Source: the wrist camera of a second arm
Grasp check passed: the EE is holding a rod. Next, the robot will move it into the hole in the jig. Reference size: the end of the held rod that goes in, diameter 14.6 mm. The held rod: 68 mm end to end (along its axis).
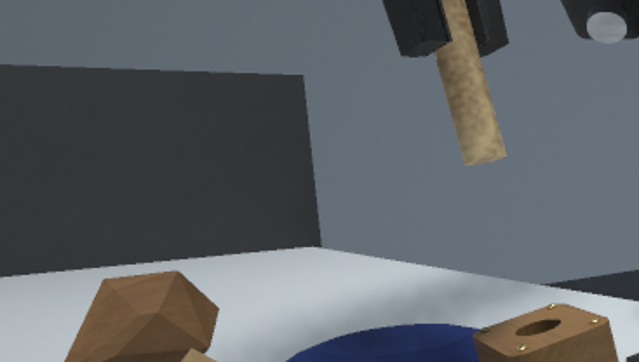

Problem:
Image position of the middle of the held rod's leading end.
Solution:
x=485, y=160
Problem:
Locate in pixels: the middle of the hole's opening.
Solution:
x=538, y=327
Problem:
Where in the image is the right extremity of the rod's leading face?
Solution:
x=506, y=155
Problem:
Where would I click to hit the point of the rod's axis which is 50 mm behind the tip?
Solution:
x=447, y=17
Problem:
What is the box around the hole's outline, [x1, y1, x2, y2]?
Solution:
[515, 318, 561, 336]
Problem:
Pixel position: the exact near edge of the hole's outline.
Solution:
x=539, y=333
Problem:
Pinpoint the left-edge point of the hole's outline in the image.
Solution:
x=515, y=333
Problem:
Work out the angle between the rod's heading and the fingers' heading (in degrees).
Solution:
0°
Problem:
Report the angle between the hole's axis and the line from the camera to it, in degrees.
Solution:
75°
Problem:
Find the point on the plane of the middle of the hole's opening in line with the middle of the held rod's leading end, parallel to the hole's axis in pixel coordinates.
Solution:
x=530, y=327
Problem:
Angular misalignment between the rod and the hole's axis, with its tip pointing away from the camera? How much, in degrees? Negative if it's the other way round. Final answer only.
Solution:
-10
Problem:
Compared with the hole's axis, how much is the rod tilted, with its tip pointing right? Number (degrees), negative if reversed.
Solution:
0
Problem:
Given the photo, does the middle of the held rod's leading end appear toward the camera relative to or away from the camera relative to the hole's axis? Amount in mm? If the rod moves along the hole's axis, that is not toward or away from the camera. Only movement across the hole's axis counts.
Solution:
Hard to tell from this view: somewhere between 2.0 mm toward and 8.0 mm away. I'd look again from closer, or from another side.
